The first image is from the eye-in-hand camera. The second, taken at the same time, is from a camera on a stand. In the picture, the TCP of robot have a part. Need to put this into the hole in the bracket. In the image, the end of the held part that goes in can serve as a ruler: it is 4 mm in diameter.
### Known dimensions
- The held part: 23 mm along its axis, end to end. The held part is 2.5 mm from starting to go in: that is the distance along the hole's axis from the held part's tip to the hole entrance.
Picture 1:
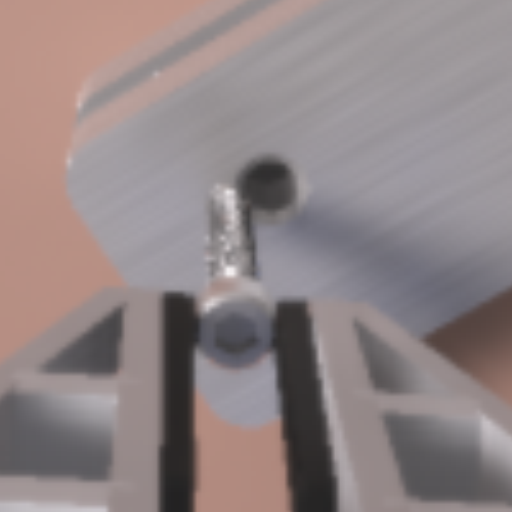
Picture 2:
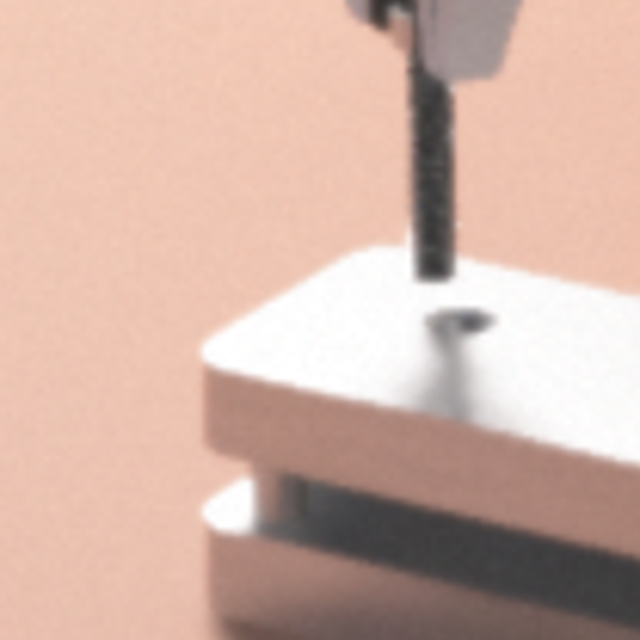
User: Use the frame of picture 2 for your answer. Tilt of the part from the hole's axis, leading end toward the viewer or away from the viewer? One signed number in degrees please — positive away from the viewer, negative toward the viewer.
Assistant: 0.8
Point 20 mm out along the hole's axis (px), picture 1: [283, 283]
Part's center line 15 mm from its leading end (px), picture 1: [232, 283]
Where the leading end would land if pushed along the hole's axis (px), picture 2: [434, 306]
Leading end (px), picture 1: [229, 206]
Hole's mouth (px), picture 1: [271, 189]
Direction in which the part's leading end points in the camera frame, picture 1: [0.02, -0.26, 0.97]
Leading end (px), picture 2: [434, 278]
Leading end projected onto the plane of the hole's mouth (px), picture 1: [228, 195]
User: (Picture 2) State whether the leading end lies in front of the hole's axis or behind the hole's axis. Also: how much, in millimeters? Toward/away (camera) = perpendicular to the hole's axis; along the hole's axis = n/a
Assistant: 3.0 mm behind
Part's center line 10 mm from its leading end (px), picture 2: [432, 163]
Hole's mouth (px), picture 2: [461, 320]
